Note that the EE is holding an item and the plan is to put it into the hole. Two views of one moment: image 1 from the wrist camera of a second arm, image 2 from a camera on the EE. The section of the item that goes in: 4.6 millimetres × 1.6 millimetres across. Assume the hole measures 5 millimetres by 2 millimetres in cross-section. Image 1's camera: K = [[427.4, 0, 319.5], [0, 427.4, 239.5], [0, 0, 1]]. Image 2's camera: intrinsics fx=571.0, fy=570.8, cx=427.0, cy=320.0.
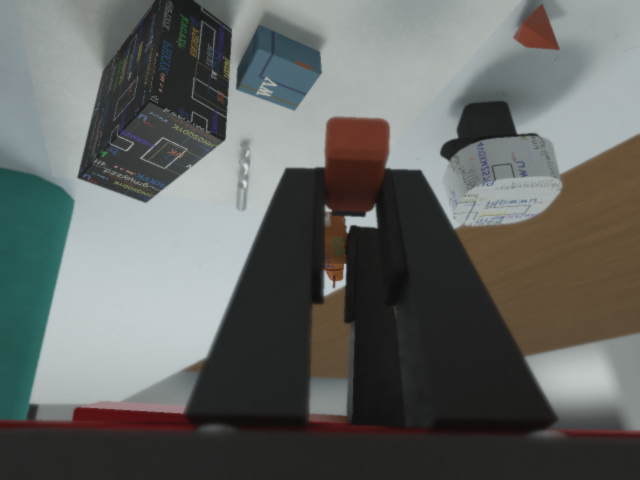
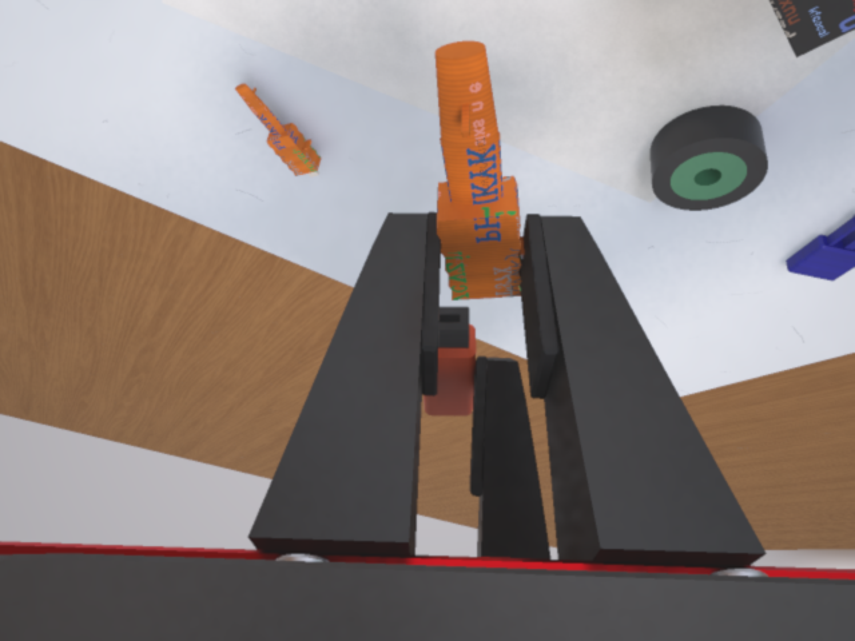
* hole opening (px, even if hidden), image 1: (348, 206)
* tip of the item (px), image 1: (320, 214)
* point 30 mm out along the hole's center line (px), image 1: (344, 240)
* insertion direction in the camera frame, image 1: [-0.02, -0.29, -0.96]
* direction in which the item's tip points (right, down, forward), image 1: [-0.12, -0.42, -0.90]
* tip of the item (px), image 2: (487, 295)
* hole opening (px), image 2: (447, 317)
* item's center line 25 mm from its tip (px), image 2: (477, 208)
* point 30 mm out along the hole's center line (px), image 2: (446, 203)
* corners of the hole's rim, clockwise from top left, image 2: (435, 313), (460, 314), (460, 321), (434, 321)
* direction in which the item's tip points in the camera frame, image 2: [0.15, 0.49, 0.86]
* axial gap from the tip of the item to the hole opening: 7 mm
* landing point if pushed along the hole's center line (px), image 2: (485, 318)
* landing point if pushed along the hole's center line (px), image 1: (319, 205)
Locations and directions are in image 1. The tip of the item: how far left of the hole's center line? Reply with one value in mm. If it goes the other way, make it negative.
8
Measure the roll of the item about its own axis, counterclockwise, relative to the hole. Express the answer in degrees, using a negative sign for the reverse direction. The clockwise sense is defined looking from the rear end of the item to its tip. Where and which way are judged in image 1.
0
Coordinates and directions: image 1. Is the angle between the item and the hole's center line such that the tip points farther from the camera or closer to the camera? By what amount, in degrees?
7° farther
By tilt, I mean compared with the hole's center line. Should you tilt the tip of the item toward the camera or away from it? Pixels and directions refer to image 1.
toward
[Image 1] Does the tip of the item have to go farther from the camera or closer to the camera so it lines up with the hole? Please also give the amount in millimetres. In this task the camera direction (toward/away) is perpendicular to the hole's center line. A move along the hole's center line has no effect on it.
0 mm
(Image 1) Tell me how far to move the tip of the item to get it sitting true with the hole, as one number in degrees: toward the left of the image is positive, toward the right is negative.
-6°
